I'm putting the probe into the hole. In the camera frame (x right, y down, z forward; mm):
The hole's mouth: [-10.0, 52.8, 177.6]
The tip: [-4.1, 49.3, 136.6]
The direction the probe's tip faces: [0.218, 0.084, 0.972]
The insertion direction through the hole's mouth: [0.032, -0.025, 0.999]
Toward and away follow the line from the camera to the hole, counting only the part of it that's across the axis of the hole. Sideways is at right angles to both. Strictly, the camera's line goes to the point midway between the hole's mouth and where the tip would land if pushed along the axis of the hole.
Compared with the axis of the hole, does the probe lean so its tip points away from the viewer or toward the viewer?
away
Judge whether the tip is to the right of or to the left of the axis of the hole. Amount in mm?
6 mm right
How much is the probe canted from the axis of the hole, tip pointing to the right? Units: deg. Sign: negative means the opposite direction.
11.9
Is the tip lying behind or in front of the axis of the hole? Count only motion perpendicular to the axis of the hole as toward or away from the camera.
in front
